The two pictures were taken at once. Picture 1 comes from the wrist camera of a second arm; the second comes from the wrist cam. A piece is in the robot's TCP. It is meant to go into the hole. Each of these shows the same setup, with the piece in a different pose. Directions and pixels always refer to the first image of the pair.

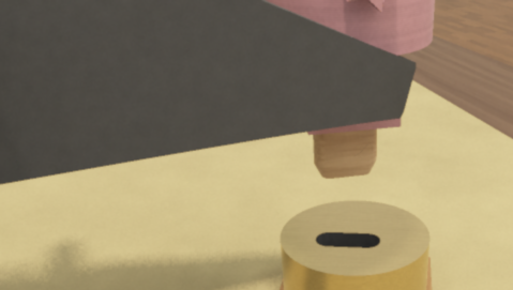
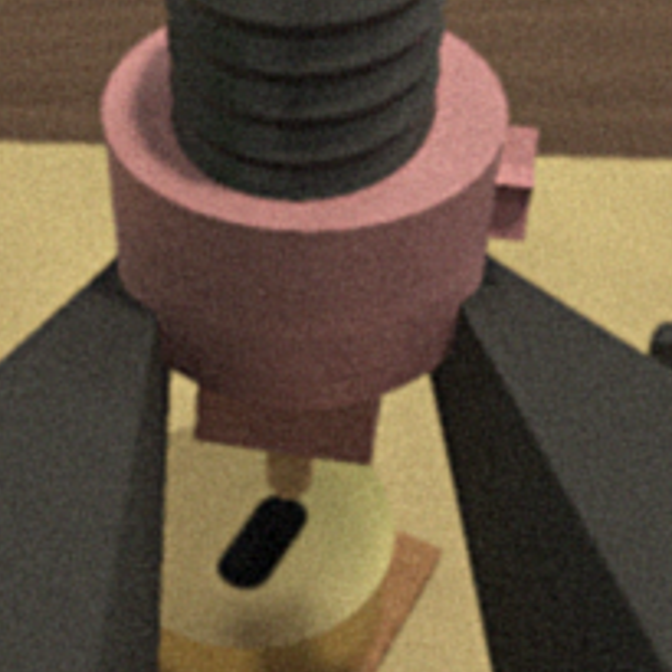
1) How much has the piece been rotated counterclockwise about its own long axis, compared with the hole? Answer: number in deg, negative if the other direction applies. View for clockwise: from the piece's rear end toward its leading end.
19
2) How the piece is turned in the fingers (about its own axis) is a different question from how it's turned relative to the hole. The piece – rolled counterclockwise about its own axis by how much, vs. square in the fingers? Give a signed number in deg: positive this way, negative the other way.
-13
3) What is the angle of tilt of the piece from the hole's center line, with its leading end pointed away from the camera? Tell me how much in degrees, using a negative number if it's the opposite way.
0
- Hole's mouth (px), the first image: (348, 239)
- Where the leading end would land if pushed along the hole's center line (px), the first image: (346, 248)
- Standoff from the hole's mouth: 2.34 cm

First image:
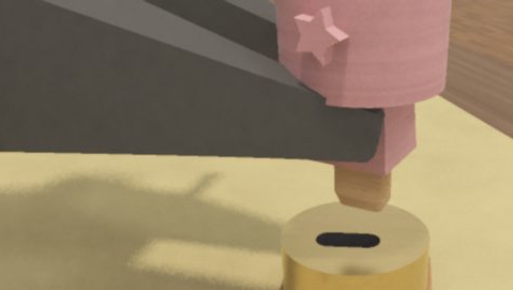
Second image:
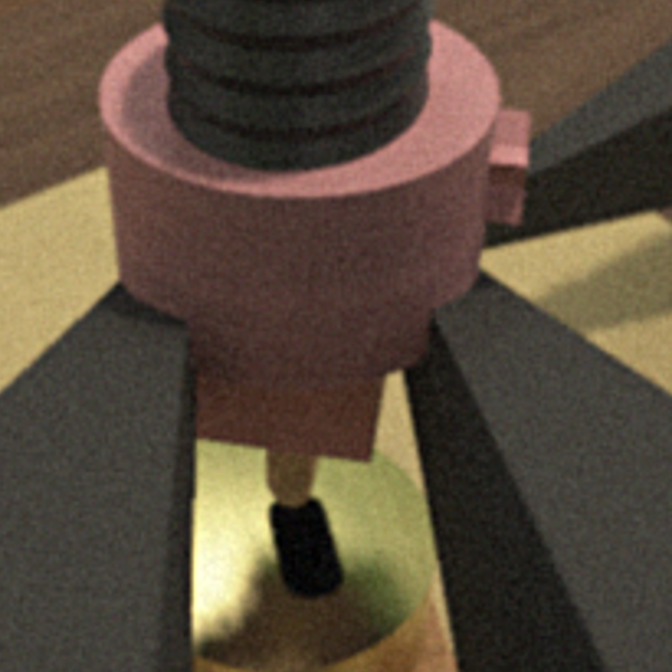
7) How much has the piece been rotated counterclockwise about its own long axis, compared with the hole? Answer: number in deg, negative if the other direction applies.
-22
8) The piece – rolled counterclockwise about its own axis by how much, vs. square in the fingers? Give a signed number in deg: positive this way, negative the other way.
-13
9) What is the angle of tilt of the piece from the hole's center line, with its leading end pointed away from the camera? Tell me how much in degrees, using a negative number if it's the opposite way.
0
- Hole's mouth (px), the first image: (348, 239)
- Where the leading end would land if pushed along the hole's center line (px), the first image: (362, 240)
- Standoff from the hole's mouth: 1.15 cm

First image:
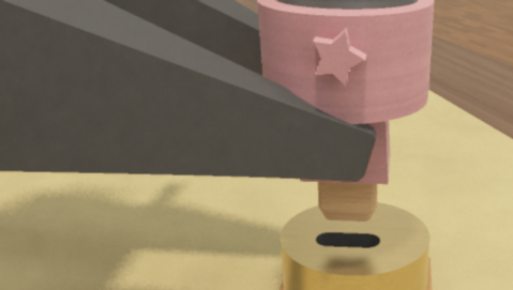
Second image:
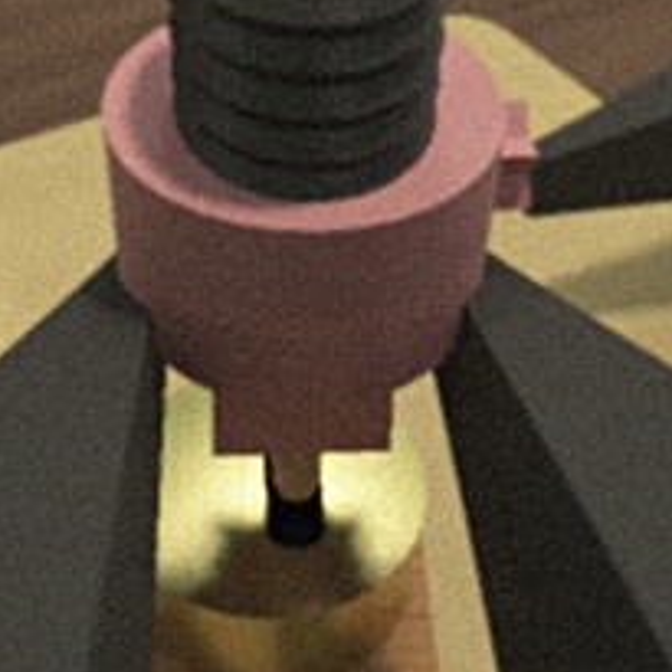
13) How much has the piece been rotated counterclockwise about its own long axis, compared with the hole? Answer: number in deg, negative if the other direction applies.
0
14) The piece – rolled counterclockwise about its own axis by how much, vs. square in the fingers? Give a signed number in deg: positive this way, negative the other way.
0
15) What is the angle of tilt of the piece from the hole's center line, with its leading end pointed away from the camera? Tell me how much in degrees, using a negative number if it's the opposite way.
0
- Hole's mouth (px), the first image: (348, 239)
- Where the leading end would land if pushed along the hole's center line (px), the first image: (348, 239)
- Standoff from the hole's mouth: 0.76 cm

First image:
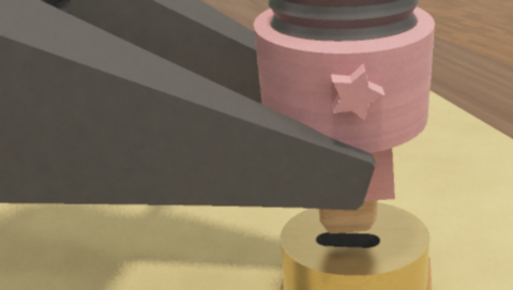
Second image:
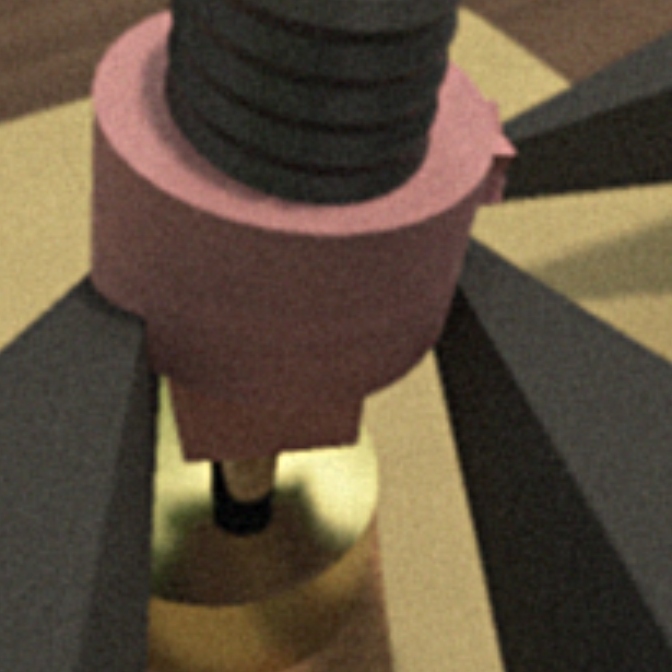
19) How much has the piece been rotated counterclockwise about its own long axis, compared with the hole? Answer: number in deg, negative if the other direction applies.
11
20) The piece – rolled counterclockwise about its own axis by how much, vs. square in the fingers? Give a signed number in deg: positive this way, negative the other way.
11
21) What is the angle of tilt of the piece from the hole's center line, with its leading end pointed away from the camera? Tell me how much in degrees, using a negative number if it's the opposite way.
6
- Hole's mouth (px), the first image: (348, 239)
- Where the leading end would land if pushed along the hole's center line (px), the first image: (348, 239)
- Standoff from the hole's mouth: 0.42 cm

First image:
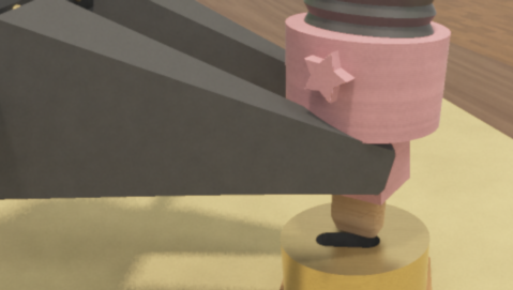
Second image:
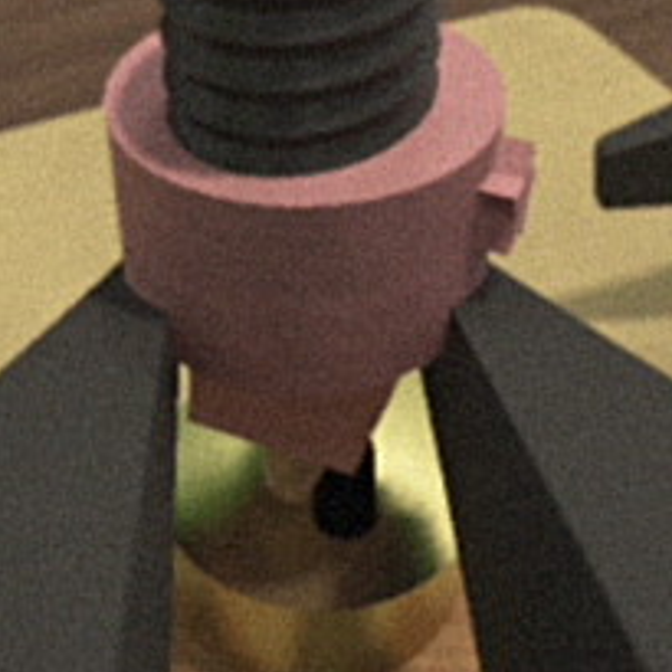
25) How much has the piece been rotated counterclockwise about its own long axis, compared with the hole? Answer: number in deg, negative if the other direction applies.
-21
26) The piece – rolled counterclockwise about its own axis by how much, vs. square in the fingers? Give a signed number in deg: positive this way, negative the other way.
-26
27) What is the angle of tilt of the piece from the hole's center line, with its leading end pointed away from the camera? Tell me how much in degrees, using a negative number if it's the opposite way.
-1
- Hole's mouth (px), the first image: (348, 239)
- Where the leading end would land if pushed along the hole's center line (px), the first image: (356, 231)
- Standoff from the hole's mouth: 0.04 cm
